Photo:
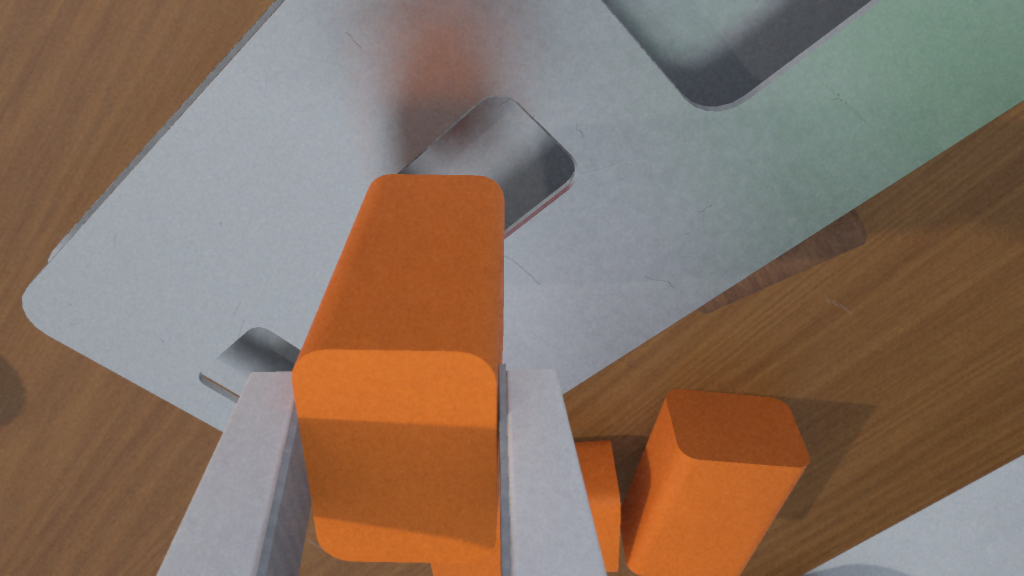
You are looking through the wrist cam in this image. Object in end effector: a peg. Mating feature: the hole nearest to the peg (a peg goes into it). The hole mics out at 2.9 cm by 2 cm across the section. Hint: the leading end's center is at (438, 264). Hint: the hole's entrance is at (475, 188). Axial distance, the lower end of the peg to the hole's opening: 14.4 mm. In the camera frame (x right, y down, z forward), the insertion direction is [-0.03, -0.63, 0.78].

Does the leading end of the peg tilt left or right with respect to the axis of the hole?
Right
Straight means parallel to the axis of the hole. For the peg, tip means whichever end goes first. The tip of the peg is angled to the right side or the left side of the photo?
It is angled to the right side.
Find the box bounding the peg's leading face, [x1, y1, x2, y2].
[364, 173, 504, 345]
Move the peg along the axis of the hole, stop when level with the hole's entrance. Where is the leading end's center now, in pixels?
(441, 211)
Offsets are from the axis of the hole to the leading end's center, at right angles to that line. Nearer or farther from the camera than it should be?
farther
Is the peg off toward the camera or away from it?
away
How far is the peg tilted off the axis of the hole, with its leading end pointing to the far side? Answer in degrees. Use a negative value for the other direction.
9
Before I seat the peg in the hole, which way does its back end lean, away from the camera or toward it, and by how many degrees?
Toward the camera, by 9 degrees.
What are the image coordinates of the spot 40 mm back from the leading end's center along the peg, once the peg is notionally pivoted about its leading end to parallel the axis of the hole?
(423, 487)
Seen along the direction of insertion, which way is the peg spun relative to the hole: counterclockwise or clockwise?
It's spun counterclockwise.
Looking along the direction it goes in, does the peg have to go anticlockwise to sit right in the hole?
No
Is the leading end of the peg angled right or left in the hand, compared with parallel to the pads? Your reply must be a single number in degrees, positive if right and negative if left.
2
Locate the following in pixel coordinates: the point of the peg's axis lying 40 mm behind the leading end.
(404, 447)
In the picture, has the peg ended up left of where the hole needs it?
Yes
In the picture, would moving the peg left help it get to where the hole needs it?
No
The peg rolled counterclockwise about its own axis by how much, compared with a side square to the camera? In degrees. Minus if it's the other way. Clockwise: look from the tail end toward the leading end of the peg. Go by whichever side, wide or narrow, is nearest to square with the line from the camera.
11
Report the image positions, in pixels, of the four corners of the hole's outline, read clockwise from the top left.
(367, 203), (498, 87), (585, 173), (455, 274)
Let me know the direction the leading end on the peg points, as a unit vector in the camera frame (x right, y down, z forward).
[0.01, -0.51, 0.86]
